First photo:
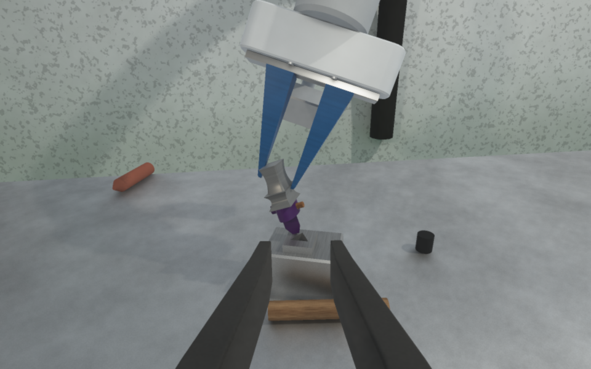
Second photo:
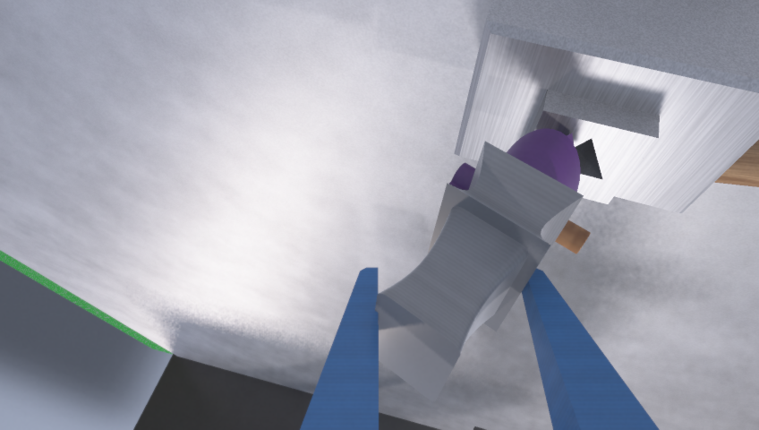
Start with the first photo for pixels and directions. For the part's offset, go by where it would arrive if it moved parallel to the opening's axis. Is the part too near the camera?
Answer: No
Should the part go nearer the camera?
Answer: Yes
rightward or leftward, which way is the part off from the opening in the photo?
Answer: leftward
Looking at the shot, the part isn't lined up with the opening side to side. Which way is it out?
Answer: Left
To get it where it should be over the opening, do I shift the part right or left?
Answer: right
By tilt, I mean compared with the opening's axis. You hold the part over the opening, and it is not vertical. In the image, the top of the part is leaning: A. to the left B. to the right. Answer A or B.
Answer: A
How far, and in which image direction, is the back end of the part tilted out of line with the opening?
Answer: 17.9° to the left
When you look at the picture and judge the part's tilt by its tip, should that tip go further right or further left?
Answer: The tip should go further left.
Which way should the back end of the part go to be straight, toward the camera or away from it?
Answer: Toward the camera, by 10.6°.
